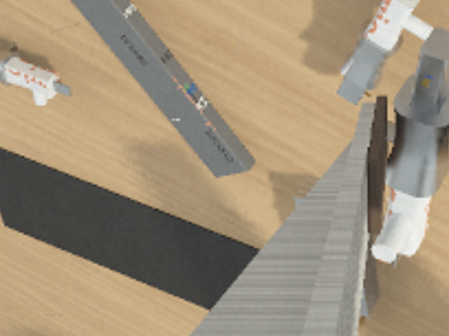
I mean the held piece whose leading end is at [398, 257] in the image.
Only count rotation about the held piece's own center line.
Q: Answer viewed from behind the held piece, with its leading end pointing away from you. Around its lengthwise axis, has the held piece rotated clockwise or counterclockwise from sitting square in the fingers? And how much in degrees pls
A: 21° clockwise

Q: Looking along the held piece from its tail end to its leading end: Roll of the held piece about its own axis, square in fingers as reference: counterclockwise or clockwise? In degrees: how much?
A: 21° clockwise

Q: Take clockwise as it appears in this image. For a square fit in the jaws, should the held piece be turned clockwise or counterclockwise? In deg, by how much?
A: 21° counterclockwise
